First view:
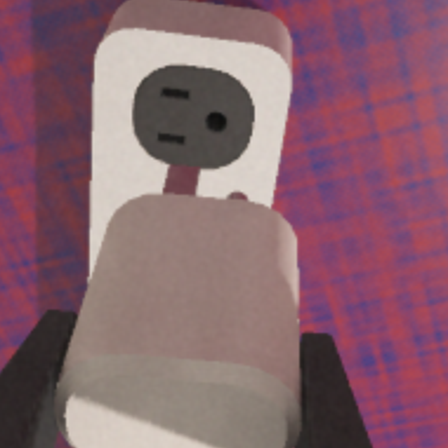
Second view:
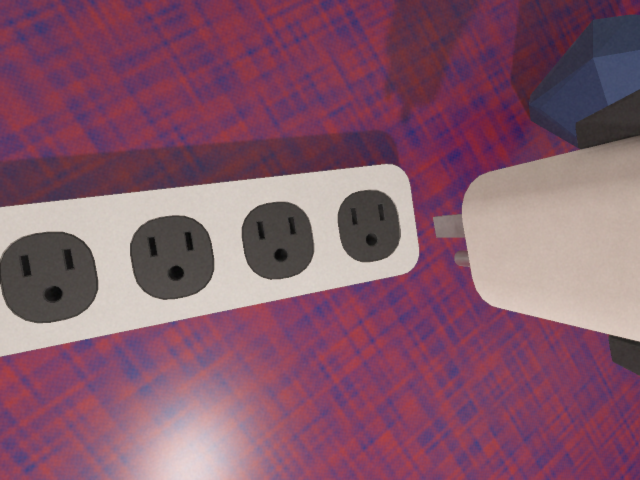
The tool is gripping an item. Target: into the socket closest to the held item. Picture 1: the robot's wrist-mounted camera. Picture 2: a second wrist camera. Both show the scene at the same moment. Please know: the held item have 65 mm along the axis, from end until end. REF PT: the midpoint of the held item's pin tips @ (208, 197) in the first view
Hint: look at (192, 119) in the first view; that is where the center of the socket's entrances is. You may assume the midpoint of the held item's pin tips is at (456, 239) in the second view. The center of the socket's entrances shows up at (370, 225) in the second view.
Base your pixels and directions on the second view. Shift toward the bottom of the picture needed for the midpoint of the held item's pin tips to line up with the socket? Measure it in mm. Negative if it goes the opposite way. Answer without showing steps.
-6.2

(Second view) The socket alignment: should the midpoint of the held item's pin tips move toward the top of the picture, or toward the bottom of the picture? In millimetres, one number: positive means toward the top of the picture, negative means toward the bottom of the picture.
6.2

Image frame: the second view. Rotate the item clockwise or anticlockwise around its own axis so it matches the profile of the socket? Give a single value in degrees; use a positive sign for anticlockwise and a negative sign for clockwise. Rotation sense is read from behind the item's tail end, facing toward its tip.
-3

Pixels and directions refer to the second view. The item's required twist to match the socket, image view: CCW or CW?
CW

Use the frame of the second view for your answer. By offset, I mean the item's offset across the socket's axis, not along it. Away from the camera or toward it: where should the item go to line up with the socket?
Toward it

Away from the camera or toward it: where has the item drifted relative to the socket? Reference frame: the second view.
Away from it
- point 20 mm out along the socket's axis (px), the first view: (185, 156)
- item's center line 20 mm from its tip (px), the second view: (506, 239)
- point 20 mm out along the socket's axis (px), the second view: (391, 223)
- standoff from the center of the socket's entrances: 48.3 mm
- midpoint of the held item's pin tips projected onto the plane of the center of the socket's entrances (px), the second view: (386, 239)
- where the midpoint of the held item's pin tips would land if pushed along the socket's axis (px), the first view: (223, 98)
